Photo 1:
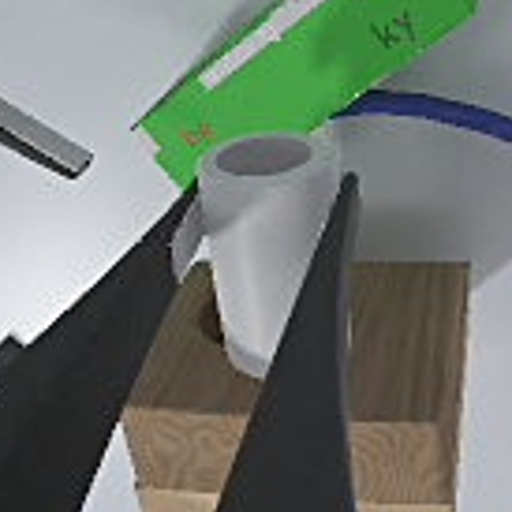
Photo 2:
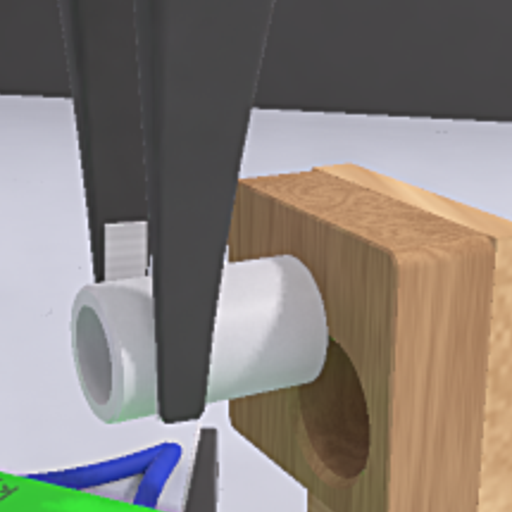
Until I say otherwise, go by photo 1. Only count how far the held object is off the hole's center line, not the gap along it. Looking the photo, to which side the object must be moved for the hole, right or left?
Left

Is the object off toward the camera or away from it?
toward
